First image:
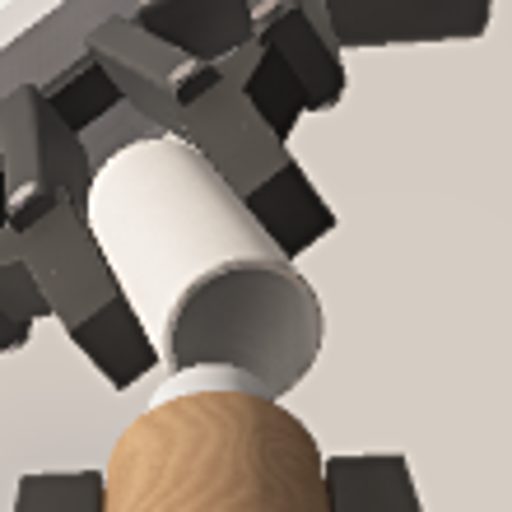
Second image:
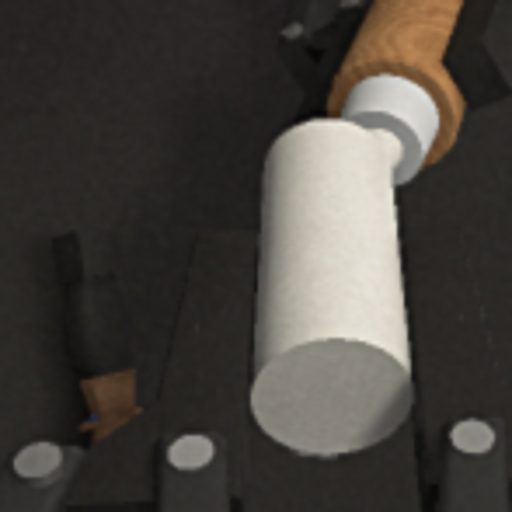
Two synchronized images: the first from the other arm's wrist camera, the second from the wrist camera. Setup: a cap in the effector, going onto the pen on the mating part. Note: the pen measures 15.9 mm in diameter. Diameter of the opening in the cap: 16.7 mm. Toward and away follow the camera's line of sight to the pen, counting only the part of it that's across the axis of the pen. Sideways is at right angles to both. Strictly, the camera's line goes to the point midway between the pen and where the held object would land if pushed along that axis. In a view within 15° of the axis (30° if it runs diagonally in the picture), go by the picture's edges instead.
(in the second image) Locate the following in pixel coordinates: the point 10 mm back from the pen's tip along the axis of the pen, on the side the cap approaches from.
(353, 211)

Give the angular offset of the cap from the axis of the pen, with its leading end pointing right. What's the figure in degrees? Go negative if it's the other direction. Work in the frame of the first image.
13

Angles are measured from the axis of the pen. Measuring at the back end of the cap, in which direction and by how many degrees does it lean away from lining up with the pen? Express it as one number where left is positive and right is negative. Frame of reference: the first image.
+13°

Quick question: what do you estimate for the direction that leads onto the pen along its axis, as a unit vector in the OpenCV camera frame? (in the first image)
[0.13, 0.56, -0.82]

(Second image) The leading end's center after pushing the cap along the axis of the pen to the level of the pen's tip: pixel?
(332, 160)

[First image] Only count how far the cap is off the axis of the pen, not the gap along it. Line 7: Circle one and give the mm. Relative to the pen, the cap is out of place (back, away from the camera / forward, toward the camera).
Forward, toward the camera, 4 mm

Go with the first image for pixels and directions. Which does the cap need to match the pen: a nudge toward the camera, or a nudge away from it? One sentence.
It needs a nudge away from the camera.

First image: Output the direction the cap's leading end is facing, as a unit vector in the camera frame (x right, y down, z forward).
[0.35, 0.41, -0.84]

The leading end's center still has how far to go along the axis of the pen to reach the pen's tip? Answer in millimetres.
3 mm

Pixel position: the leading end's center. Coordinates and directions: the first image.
(244, 336)

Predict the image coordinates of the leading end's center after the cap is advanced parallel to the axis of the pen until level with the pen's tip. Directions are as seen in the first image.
(245, 351)

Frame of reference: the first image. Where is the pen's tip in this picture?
(211, 384)

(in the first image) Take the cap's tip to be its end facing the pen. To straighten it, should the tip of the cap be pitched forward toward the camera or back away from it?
The tip should be pitched back away from the camera.

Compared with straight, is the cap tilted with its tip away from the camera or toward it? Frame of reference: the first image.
It's tilted with its tip toward the camera.

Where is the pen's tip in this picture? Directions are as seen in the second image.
(368, 173)

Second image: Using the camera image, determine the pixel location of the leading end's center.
(327, 171)

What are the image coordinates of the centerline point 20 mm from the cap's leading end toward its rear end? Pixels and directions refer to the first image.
(202, 273)

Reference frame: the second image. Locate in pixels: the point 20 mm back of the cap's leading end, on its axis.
(329, 255)

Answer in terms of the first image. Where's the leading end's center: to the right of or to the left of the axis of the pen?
right

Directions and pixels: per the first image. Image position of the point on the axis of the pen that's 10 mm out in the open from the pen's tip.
(208, 336)

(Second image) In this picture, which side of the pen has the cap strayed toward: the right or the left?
It has strayed toward the left.

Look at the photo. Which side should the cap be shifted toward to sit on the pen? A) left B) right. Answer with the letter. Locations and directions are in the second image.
B
